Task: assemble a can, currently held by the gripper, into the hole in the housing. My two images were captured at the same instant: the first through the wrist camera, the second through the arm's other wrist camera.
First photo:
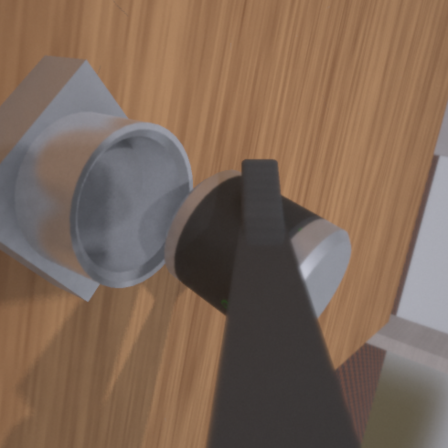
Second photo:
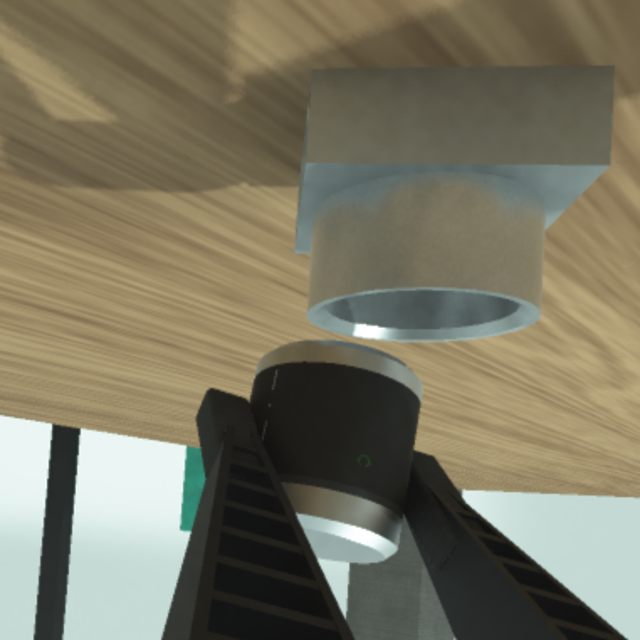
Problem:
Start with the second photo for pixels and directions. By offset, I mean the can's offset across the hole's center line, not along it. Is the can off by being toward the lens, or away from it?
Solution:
Away from the lens, 5.6 mm.
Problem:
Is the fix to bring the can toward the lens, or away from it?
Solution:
Toward the lens, 5.6 mm.
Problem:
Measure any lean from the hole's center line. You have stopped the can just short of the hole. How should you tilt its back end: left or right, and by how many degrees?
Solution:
Right, 6°
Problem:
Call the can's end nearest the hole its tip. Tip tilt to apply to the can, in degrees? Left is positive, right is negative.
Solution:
+6°
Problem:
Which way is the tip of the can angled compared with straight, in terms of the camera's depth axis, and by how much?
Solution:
Away from the camera, 13°
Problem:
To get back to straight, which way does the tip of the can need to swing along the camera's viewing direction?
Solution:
Toward the camera
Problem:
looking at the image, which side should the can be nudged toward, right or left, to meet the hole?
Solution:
right
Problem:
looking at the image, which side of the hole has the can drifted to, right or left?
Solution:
left
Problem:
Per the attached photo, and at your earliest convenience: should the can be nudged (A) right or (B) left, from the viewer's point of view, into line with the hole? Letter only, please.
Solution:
A
